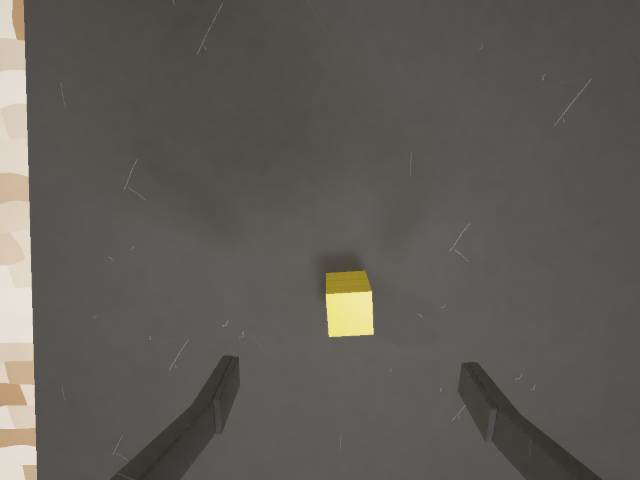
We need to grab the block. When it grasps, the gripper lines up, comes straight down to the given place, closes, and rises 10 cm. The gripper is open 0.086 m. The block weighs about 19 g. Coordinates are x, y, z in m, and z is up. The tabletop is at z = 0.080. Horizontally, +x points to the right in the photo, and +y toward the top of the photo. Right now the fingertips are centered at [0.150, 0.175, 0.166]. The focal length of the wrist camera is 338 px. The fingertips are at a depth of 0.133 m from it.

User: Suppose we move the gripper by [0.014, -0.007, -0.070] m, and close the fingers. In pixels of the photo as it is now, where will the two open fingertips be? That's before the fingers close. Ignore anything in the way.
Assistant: [293, 307] and [437, 311]

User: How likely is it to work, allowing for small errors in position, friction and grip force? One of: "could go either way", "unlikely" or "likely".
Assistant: likely
